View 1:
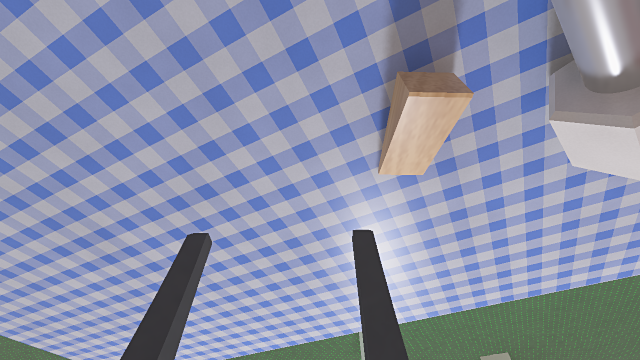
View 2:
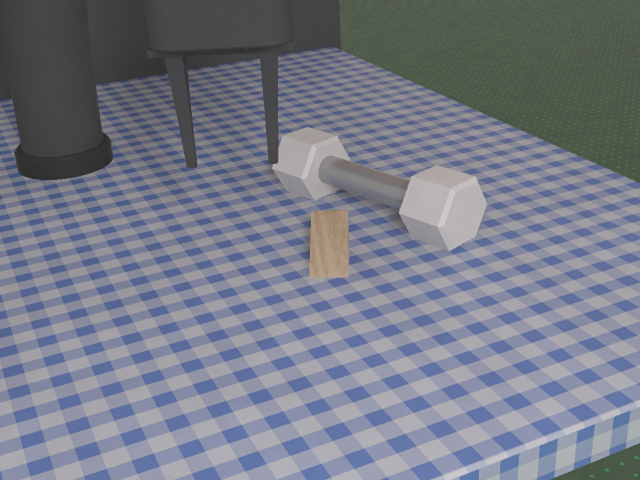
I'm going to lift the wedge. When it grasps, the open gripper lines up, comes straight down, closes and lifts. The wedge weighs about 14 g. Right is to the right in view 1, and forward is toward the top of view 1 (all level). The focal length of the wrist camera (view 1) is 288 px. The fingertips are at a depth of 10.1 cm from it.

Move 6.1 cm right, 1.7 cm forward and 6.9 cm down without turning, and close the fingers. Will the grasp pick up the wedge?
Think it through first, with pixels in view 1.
Open fingertips: [363, 105] and [464, 102]
Their height above the table: 0.6 cm
Way in: clear.
The fingers overlap it by 1.5 cm from their tips.
Width at the pads: 2.6 cm
Once gripped, the pads press on it head-on.
Weight: about 14 g
Center of mass: [418, 122], 0.9 cm horizontally from the middle of where it's gripped
The pads can hold that.
Answer: Yes.

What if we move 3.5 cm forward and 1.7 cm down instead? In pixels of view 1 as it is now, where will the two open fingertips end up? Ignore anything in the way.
[198, 123] and [355, 119]

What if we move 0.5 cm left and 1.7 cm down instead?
[210, 203] and [336, 200]

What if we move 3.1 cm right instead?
[296, 236] and [439, 233]

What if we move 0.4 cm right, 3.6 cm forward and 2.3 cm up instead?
[158, 217] and [396, 212]
